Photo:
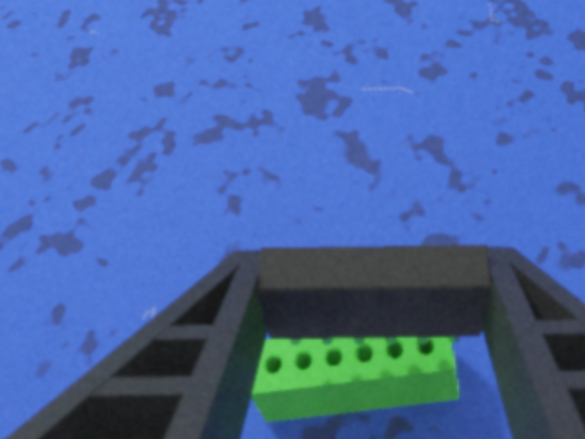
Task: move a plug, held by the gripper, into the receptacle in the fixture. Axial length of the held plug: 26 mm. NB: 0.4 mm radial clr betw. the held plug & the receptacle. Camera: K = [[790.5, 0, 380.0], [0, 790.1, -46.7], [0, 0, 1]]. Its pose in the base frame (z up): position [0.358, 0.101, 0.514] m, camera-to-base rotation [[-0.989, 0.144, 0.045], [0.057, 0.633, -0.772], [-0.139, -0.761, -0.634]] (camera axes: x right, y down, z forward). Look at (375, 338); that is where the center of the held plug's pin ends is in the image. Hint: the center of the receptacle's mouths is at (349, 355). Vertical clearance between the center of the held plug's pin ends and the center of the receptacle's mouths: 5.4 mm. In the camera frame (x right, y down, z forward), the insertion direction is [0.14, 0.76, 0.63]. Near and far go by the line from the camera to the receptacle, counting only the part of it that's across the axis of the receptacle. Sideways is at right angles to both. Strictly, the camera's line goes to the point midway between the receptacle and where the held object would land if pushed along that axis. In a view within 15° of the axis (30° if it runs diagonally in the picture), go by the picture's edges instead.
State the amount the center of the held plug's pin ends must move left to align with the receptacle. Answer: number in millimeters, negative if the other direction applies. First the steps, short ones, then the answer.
Bottom at (375, 338), receptacle at (349, 355)
Gap along the axis ≈ 5.4 mm
Pushed straight in, it lands at (379, 352)
Its miss has a component of 29.7 px right
Scale that way ≈ 6.21 px/mm
Offset = 29.7 / 6.21 = 4.8 mm
Answer: 4.8

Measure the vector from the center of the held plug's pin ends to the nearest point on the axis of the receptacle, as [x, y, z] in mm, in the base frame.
[5.1, -0.2, 0.0]

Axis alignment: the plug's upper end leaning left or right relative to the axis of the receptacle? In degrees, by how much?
right, 6°

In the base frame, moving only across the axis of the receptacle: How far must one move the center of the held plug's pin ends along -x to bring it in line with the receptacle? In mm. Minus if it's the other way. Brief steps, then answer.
Move right ≈ -4.8 mm, along [-0.96, -0.29, 0.00]
Move farther from the camera ≈ 1.7 mm, along [0.29, -0.96, 0.00]
x: -4.8 × -0.96 + 1.7 × 0.29 = 5.1 mm
Answer: -5.1

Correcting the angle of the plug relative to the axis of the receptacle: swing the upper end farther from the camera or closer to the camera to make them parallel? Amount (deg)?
farther, 7°

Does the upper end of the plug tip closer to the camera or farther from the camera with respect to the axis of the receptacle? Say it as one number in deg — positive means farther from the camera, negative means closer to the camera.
-7

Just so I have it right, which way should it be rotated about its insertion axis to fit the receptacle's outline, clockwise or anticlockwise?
Anticlockwise

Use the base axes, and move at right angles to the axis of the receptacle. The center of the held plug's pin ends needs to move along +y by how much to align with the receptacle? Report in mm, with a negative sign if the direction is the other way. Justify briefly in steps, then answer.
Move right ≈ -4.8 mm, along [-0.96, -0.29, 0.00]
Move farther from the camera ≈ 1.7 mm, along [0.29, -0.96, 0.00]
y: -4.8 × -0.29 + 1.7 × -0.96 = -0.2 mm
Answer: -0.2

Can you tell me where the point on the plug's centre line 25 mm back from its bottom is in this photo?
(374, 270)

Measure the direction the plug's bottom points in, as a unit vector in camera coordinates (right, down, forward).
[0.00, 0.71, 0.70]

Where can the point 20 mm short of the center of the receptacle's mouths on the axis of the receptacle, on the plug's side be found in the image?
(327, 296)

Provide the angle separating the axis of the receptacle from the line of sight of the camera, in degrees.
25°
